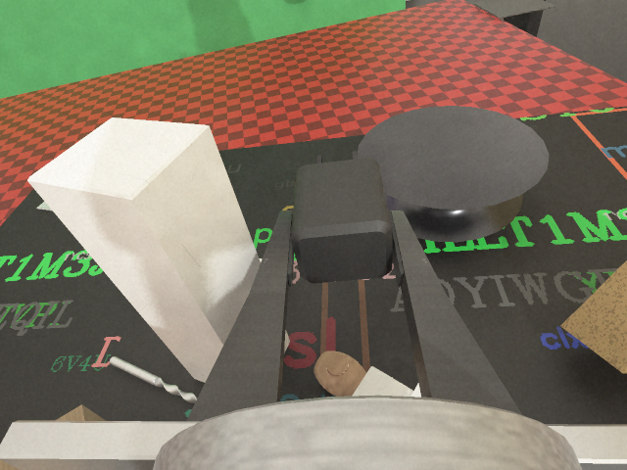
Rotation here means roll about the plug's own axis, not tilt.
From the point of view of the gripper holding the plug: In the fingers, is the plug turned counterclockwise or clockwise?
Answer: Counterclockwise
